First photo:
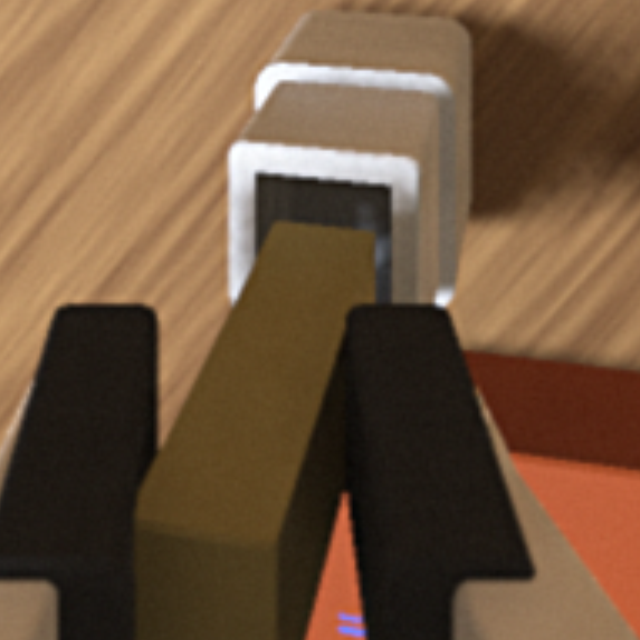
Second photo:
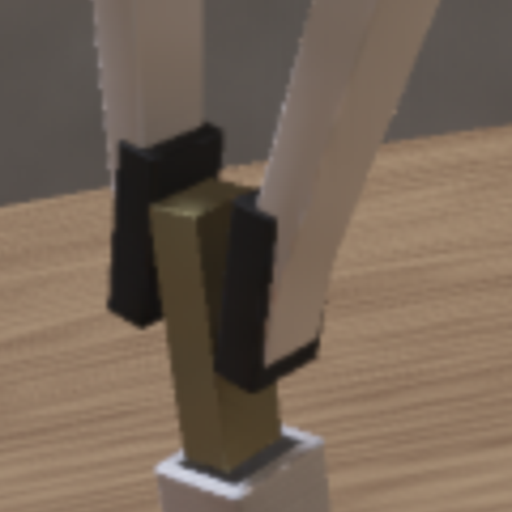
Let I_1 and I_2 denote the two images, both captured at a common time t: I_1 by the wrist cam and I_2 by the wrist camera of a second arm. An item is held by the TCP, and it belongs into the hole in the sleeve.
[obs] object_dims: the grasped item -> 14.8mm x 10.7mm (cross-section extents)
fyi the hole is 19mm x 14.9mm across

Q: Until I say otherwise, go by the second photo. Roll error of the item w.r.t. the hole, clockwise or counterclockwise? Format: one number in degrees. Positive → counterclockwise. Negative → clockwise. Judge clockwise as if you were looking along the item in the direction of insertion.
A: 0.0

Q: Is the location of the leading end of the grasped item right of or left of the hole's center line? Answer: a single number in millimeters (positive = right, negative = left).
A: -1

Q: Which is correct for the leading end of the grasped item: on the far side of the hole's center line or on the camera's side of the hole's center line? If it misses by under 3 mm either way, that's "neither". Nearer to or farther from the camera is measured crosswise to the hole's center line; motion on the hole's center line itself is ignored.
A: neither

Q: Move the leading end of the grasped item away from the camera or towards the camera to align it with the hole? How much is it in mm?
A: Away, 2 mm
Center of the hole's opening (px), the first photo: (323, 265)
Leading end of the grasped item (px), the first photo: (325, 293)
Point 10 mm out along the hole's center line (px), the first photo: (305, 312)
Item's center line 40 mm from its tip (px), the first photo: (230, 552)
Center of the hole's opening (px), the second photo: (239, 452)
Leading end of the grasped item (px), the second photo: (233, 448)
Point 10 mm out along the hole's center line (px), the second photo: (233, 404)
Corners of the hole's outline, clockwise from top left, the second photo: (174, 465), (243, 421), (304, 440), (234, 486)
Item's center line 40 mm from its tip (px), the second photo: (207, 243)
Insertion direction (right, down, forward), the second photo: [0.03, 0.86, 0.52]
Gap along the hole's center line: 2 mm
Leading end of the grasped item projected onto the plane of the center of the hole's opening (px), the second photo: (234, 458)
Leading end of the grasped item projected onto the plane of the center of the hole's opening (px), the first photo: (329, 284)
